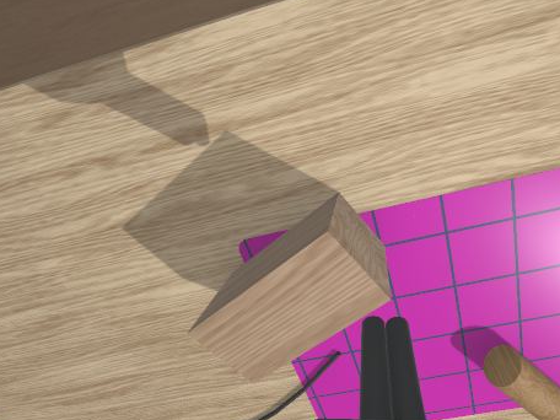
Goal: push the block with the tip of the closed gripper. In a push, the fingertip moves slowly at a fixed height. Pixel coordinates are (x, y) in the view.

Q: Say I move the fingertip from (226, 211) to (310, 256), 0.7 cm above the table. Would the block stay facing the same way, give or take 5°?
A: No
